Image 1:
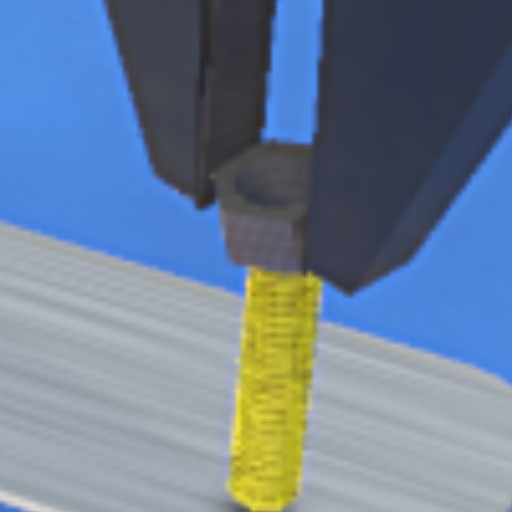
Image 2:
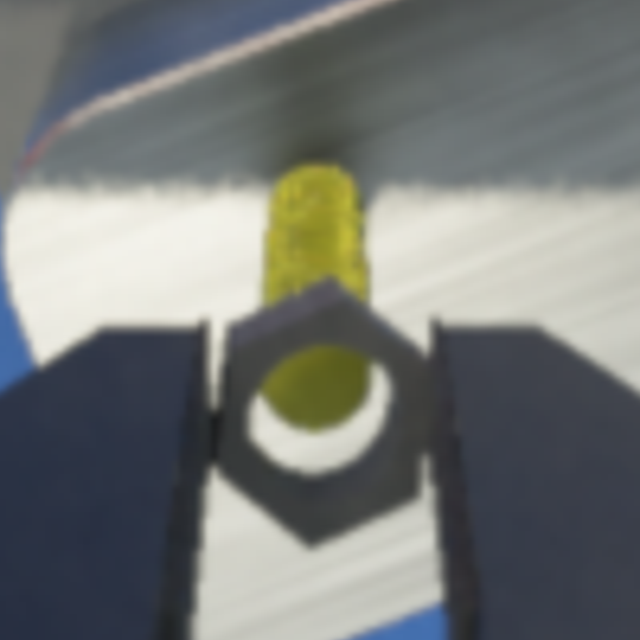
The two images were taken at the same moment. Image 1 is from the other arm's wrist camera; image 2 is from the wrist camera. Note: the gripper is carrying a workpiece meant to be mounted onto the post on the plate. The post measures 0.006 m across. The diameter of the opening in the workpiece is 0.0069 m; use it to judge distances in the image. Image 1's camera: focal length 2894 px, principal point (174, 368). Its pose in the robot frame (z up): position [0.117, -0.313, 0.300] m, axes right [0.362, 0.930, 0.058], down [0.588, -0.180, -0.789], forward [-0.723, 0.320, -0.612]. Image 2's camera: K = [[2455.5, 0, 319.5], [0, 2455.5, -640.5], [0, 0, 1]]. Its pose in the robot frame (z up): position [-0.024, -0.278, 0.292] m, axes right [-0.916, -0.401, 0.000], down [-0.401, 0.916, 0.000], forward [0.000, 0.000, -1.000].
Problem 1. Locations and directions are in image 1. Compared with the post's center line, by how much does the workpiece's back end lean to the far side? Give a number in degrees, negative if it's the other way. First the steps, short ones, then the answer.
If it were straight, the workpiece would be seen about 55° from end-on
It's seen about 54° from end-on
Its back end leans 55 - 54 = 1° to the near side, so its leading end points to the far side
Final answer: -1

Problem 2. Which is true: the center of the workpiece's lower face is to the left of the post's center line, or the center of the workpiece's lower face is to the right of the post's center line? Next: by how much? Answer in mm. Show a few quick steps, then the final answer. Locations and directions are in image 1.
Leading end at (287, 234), post at (286, 261)
Gap along the axis ≈ 2.6 mm
Pushed straight on, it lands at (284, 262)
Its miss has a component of 2.1 px left
Scale that way ≈ 13.13 px/mm
Offset = 2.1 / 13.13 = 0.2 mm
Final answer: 0.2 mm left

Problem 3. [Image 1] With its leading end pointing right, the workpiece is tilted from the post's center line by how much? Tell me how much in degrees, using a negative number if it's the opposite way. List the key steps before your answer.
Leading end at (287, 234)
10 mm back along its center line: (274, 125)
If it were straight, that would be at (298, 123)
The difference has a component of 23.7 px left
At about 13.62 px/mm, that's 23.7 / 13.62 = 1.7 mm
Its back end leans asin(1.7 / 10) = 10° that way, so its leading end points right
Final answer: 10
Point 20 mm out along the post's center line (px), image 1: (309, 35)
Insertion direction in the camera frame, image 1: [-0.06, 0.79, 0.61]
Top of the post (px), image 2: (315, 376)
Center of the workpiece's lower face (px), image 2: (315, 393)
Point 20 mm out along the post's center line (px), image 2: (314, 580)
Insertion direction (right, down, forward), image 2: [0.00, 0.00, 1.00]
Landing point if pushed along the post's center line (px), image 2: (315, 371)

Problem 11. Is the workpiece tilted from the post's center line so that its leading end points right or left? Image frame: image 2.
Left
